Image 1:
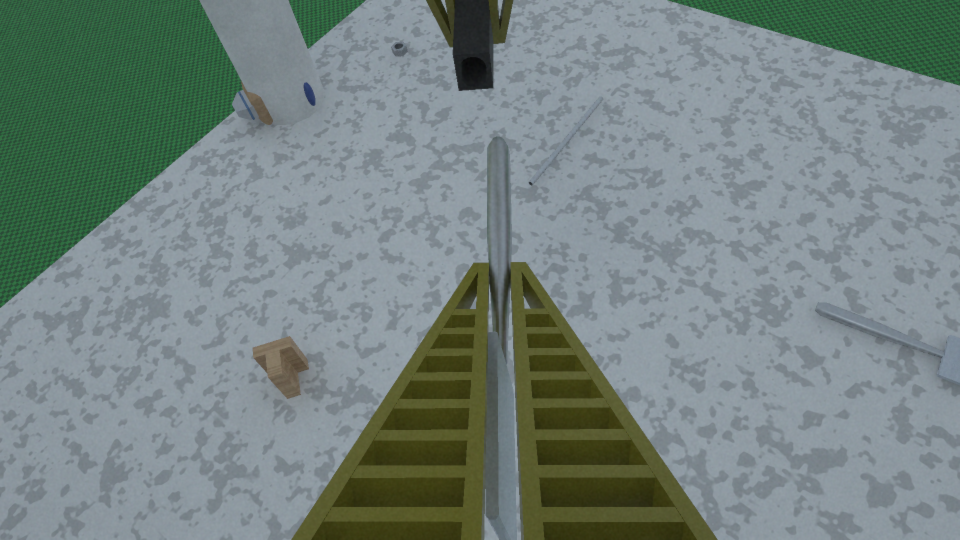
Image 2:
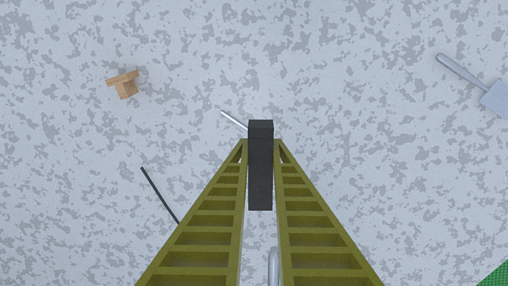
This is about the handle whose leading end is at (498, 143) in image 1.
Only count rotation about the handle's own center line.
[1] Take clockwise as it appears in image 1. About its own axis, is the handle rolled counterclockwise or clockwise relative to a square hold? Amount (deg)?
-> Counterclockwise, 7°

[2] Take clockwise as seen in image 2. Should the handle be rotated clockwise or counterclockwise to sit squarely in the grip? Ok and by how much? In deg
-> Counterclockwise, 7°

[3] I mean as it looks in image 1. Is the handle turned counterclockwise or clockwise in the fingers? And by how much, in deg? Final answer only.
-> Counterclockwise, 7°
